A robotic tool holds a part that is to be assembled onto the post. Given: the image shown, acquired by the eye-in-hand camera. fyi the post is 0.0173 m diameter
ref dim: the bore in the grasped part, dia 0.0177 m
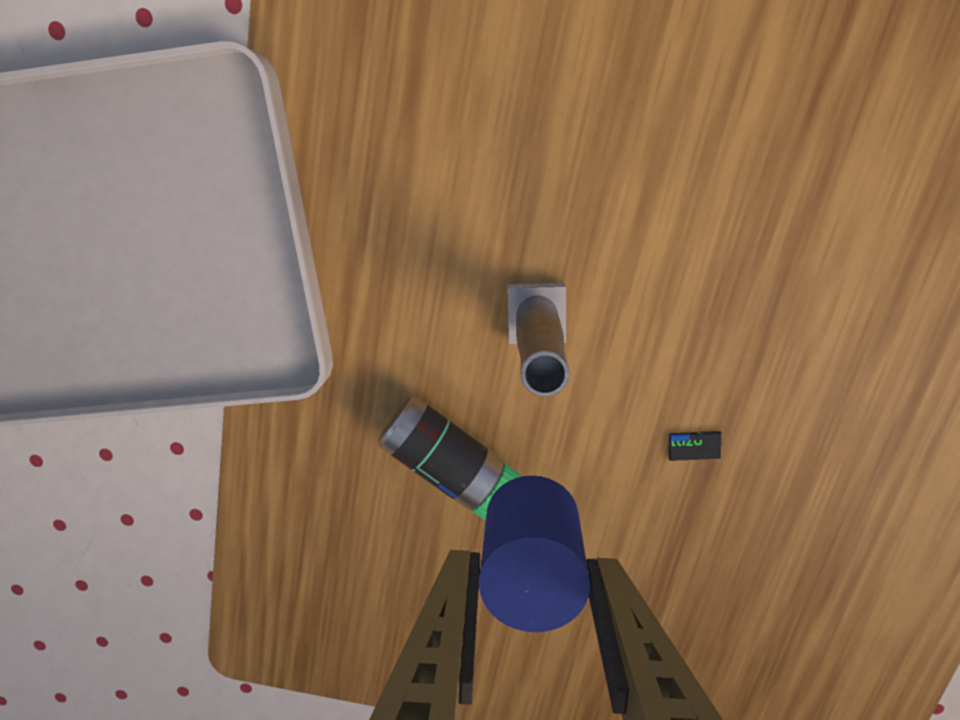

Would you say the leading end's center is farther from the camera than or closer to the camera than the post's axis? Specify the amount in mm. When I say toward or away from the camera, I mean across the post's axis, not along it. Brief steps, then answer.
Leading end at x=532, y=516, post at x=545, y=374
Gap along the axis ≈ 88.9 mm
Pushed straight on, it lands at x=525, y=381
Its miss has a component of 5.3 px farther from the camera
Scale that way ≈ 2.65 px/mm
Offset = 5.3 / 2.65 = 2.0 mm
Answer: farther, 2.0 mm
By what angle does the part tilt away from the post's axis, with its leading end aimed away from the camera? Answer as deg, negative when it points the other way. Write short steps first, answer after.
If it were straight, the part would be seen about 32° from end-on
It's seen about 30° from end-on
Its back end leans 32 - 30 = 2° closer to the camera, so its leading end points farther from the camera
Answer: 2
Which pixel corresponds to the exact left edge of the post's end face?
x=520, y=376
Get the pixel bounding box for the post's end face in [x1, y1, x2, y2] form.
[520, 351, 569, 396]
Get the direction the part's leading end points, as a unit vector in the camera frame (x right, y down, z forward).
[0.07, -0.28, 0.96]
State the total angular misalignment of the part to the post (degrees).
2 degrees
